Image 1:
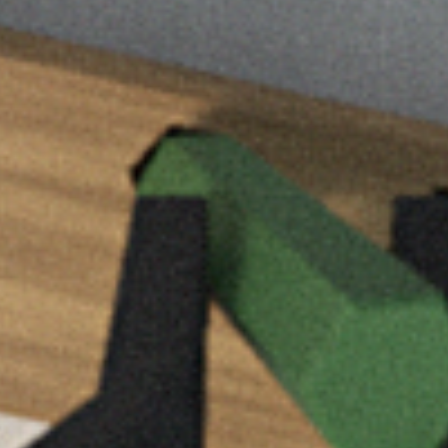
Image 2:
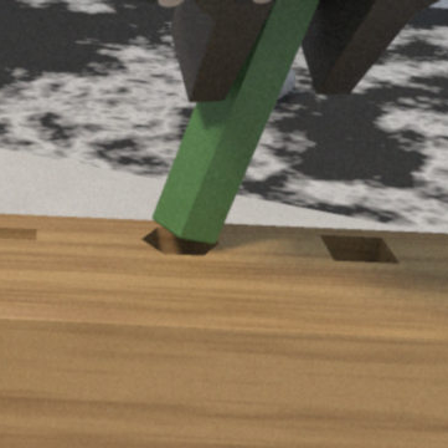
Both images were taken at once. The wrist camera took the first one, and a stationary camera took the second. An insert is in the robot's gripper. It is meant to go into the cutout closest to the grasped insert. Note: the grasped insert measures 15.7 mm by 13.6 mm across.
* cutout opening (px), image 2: (180, 241)
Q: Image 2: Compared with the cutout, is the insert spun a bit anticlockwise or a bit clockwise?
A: anticlockwise
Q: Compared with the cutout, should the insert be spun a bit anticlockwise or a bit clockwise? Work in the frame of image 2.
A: clockwise
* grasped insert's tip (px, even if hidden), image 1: (196, 188)
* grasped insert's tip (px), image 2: (185, 226)
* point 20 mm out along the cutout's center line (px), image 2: (191, 147)
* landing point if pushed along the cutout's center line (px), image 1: (196, 185)
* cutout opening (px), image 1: (190, 183)
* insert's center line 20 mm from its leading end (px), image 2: (222, 137)
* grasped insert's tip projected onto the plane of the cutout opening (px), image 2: (184, 241)
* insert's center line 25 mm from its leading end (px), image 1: (250, 240)
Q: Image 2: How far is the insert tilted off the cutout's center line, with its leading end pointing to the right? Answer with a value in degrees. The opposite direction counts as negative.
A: -14
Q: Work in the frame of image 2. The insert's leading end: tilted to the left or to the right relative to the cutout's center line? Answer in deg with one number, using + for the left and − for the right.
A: 14
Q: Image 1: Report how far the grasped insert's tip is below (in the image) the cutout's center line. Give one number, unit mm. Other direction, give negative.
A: 0
